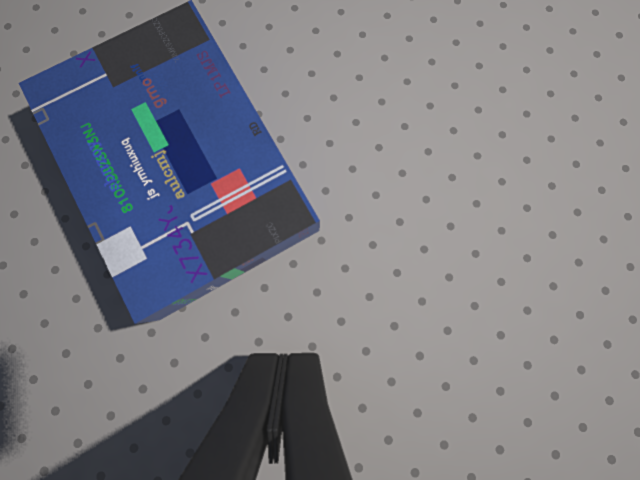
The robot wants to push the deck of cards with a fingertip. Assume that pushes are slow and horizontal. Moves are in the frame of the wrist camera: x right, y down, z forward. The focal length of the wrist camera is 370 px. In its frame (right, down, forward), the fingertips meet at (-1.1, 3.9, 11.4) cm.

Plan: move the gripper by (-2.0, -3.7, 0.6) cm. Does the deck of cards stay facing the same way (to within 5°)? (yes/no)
yes

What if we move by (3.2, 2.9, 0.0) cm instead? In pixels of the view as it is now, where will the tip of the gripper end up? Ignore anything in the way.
(389, 460)

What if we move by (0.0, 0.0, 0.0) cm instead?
(285, 365)

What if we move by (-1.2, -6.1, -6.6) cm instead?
(137, 67)
